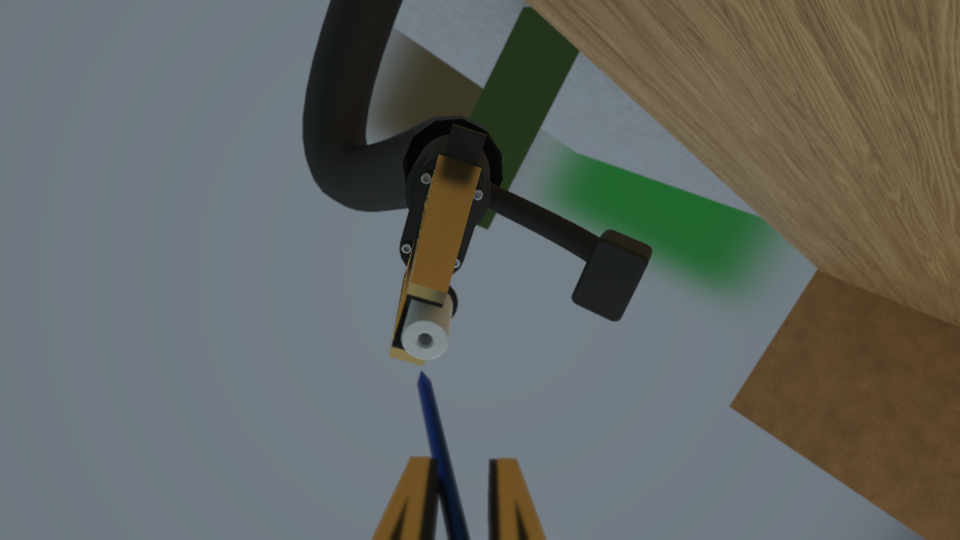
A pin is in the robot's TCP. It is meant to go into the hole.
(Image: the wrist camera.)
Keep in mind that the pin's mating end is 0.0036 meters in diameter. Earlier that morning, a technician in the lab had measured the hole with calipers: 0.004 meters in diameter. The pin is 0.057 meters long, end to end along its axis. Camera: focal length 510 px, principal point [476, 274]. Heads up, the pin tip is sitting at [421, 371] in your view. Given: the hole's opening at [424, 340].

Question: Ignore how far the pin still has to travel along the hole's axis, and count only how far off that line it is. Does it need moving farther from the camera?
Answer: No.
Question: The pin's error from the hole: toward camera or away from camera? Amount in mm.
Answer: Away from camera, 2.3 mm.
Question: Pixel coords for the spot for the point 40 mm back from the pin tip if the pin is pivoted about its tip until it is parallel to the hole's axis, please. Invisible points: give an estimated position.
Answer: [397, 500]
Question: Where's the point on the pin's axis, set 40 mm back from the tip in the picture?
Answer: [448, 493]
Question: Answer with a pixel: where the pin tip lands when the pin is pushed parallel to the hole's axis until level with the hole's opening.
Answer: [426, 347]
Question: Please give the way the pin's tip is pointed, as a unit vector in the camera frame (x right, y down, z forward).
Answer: [-0.22, -0.38, 0.90]
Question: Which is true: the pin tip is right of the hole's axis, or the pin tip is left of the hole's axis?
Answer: Right
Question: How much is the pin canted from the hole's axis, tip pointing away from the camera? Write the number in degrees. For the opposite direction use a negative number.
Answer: 3.7
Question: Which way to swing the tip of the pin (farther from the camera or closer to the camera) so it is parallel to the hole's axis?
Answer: Closer
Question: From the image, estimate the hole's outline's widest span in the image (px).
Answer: 15 px
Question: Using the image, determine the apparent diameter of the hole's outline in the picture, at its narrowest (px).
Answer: 13 px
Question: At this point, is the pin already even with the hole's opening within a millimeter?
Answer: No
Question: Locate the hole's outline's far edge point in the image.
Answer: [423, 346]
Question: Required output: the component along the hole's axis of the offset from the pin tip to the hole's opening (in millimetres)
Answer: 11.2 mm
